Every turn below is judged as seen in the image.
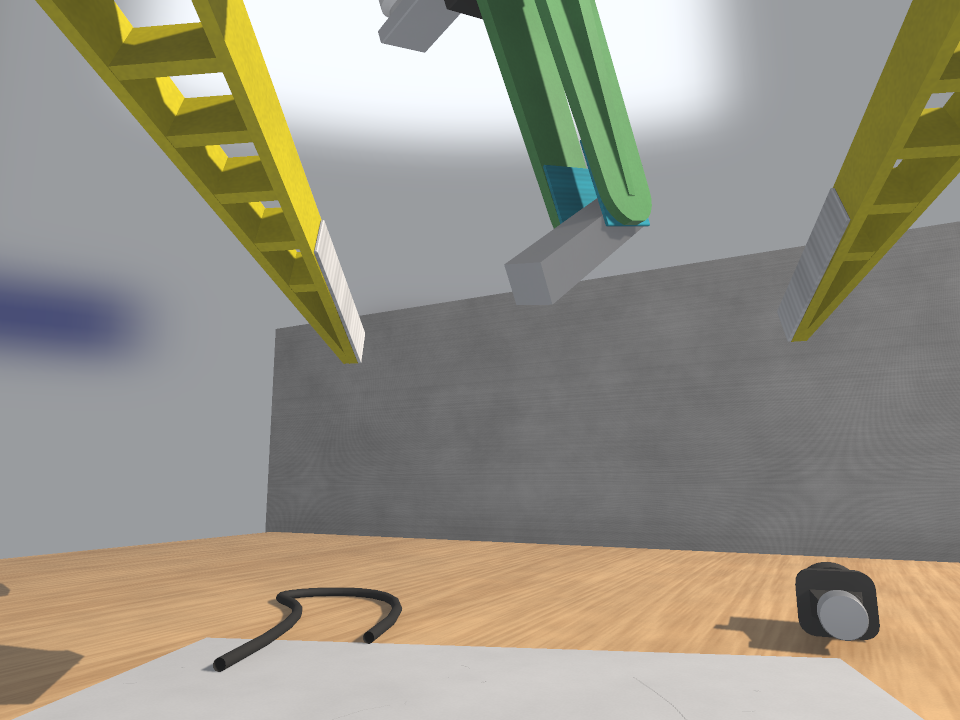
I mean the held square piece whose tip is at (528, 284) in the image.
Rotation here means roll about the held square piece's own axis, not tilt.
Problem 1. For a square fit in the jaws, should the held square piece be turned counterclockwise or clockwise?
Counterclockwise

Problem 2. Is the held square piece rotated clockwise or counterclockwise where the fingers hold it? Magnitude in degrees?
20° clockwise

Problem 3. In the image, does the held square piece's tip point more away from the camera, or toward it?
Toward
